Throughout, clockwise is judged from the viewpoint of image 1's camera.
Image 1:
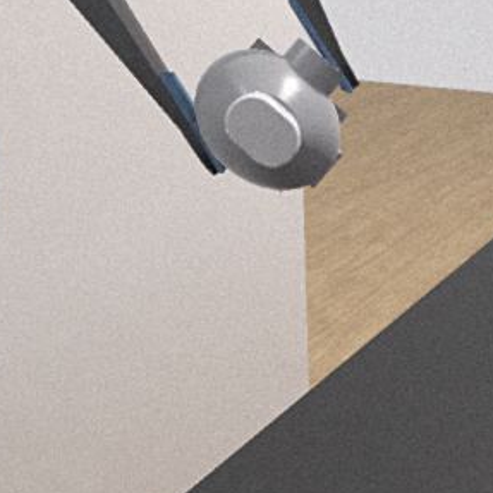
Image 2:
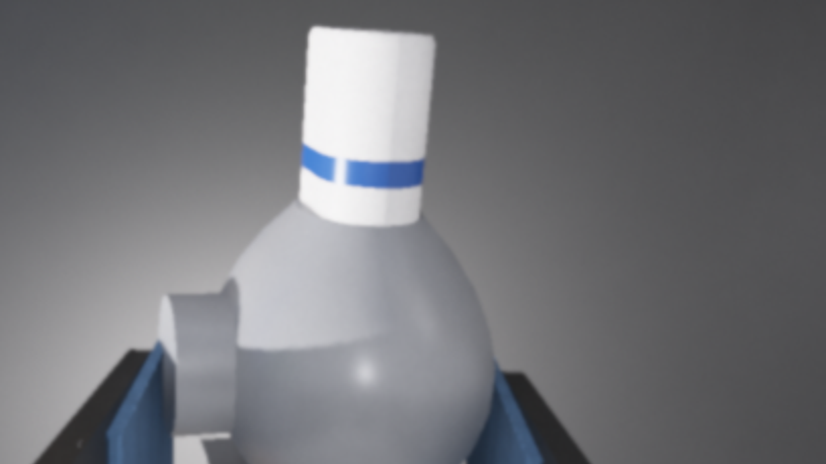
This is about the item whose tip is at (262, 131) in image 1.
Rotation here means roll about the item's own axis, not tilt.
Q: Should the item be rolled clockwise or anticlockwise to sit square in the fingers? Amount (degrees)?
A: 17 deg clockwise
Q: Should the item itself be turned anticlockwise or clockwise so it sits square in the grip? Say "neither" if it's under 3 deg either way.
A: Clockwise
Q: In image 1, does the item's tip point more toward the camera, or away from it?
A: Toward
